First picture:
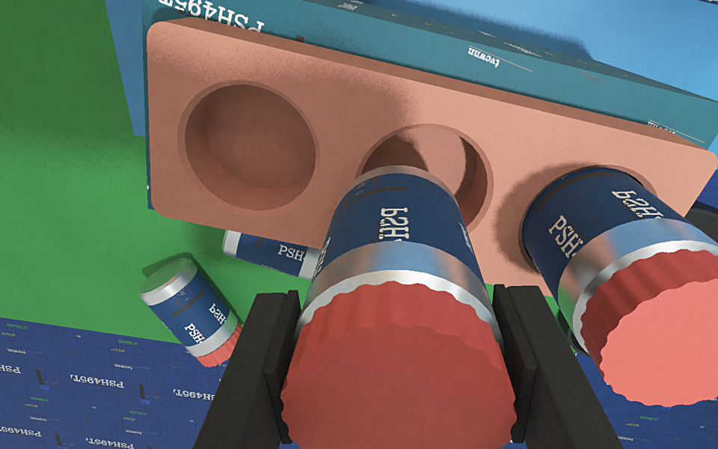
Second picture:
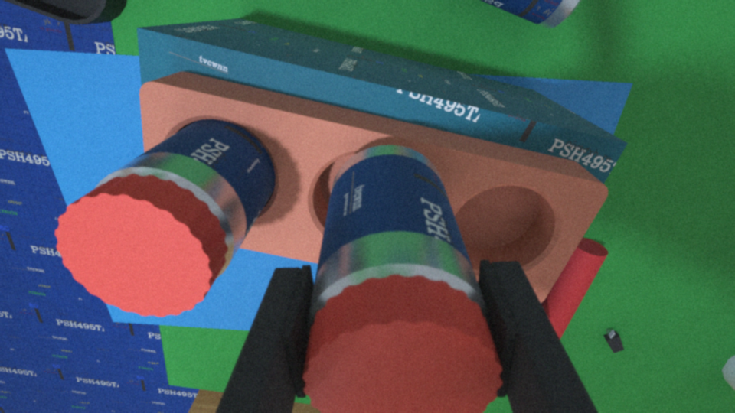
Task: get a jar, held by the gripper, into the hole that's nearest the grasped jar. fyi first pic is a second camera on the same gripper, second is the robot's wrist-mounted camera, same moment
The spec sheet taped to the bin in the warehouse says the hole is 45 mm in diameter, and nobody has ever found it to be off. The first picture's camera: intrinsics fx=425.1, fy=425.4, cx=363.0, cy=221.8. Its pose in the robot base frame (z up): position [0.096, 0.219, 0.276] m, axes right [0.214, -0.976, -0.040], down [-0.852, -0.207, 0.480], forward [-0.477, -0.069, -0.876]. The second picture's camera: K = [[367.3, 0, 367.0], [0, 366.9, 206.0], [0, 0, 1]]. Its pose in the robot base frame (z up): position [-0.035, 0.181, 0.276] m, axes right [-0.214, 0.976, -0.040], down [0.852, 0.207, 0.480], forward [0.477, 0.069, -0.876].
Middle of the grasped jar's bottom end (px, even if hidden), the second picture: (387, 194)
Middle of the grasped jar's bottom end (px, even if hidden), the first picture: (396, 223)
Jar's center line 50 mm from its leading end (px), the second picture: (394, 286)

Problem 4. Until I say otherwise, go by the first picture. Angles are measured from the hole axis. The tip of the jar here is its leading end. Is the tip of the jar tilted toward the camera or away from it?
away

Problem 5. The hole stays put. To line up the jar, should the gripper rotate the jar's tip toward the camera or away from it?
Rotate the tip 4° toward the camera.
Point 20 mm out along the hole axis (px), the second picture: (362, 230)

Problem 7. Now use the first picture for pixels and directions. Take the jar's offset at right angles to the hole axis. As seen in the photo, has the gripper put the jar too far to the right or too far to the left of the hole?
It has put it too far to the left.

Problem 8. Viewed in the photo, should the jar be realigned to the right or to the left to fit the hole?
Right
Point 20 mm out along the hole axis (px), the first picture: (428, 219)

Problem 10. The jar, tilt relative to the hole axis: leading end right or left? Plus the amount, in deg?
Right, 1°

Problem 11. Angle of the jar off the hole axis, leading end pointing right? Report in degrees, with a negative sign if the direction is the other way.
1
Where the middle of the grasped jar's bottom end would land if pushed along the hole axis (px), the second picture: (387, 186)
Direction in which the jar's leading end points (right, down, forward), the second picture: [0.01, -0.53, 0.85]
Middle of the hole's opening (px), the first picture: (423, 192)
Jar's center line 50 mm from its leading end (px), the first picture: (396, 313)
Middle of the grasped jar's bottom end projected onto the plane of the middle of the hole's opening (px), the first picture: (396, 214)
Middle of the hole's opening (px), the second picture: (365, 205)

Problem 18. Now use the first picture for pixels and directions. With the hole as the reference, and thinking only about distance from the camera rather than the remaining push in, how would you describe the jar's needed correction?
Closer to the camera

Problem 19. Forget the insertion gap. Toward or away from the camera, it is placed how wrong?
Too far away from the camera

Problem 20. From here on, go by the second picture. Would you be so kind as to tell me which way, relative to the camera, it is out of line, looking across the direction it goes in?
Toward the camera

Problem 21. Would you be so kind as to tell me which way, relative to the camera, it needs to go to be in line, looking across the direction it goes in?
Away from the camera
